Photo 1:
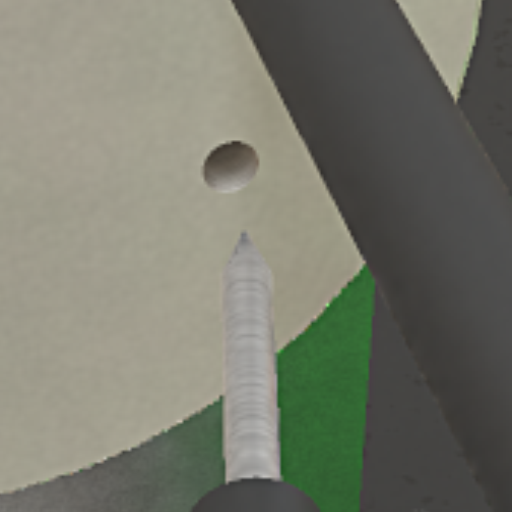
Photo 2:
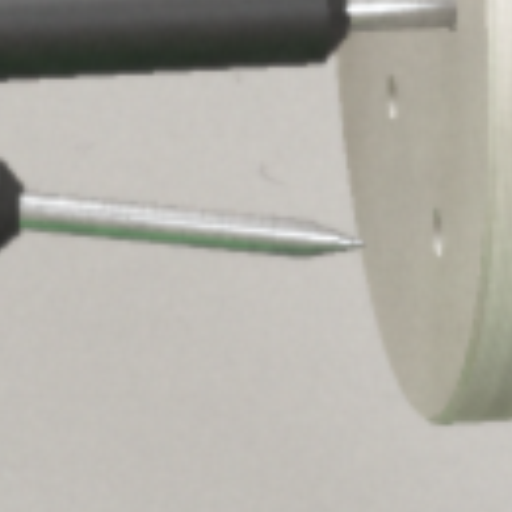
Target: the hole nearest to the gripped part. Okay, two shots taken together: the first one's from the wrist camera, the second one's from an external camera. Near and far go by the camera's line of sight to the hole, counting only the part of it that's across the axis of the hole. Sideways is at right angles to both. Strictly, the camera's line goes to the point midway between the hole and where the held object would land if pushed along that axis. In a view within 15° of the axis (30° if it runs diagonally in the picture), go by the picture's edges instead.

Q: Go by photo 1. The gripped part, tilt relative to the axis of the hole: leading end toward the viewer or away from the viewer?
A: away

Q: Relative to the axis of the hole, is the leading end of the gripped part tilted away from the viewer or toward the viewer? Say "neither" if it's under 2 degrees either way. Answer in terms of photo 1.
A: away

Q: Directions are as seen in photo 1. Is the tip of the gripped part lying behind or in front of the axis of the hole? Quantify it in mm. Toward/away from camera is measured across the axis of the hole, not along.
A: 1 mm behind

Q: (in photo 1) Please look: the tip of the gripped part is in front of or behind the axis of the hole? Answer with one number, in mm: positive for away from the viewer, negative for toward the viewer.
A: +1

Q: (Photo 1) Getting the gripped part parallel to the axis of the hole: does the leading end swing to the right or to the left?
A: left
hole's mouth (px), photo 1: [230, 167]
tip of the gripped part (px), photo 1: [244, 234]
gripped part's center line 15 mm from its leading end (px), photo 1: [250, 383]
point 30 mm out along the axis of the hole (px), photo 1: [374, 471]
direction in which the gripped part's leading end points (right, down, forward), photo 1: [0.00, -0.71, 0.70]
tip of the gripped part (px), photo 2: [365, 244]
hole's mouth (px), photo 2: [437, 232]
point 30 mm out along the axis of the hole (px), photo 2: [46, 255]
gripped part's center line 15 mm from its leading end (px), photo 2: [170, 225]
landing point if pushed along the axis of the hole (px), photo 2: [435, 240]
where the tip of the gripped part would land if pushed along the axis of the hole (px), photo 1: [221, 184]

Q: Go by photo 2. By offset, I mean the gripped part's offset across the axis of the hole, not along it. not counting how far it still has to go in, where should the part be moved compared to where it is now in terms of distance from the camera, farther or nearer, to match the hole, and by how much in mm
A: nearer, 1 mm

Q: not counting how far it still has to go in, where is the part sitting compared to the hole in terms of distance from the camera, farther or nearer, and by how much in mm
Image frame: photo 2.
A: farther, 1 mm

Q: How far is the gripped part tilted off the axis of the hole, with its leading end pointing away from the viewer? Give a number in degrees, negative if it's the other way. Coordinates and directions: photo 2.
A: -11.1

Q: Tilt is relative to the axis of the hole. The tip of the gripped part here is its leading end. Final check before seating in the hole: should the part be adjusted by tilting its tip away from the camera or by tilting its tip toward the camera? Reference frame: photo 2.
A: It should be adjusted by tilting its tip 11.1° away from the camera.

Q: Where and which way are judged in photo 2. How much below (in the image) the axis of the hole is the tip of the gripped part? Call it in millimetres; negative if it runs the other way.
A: +1

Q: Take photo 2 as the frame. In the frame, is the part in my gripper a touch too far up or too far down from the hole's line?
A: down
